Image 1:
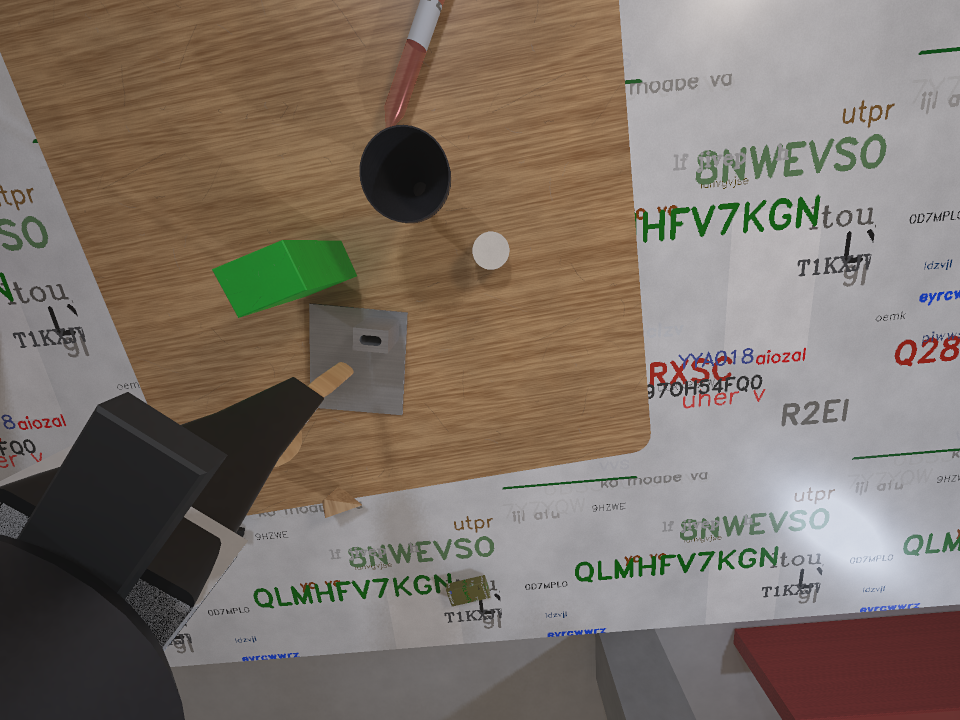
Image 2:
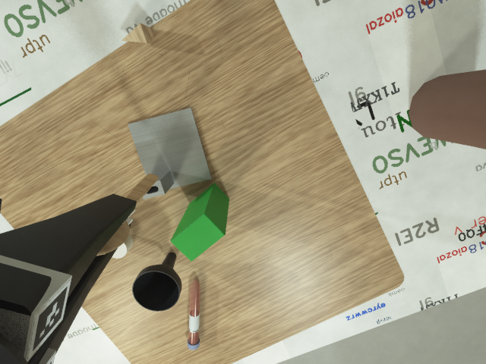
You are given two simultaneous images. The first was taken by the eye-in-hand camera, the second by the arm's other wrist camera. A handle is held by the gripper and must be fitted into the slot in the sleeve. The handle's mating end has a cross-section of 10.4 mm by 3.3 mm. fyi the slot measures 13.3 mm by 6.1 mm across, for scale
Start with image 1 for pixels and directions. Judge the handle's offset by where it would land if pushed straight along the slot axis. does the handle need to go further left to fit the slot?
no
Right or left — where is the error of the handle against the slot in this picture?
Left
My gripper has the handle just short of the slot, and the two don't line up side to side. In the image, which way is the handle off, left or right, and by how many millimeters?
Left, 11.9 mm
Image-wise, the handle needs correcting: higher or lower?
Higher
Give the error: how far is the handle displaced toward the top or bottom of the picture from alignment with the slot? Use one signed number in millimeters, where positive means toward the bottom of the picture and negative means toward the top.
+13.6 mm
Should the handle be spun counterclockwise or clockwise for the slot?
Counterclockwise
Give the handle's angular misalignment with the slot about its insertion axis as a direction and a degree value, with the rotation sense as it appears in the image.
clockwise 33 deg
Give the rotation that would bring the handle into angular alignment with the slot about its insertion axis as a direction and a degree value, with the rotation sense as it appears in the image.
anticlockwise 33 deg
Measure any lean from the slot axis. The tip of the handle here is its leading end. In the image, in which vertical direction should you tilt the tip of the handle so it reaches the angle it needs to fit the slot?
Up
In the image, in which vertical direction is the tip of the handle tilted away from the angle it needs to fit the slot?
Down
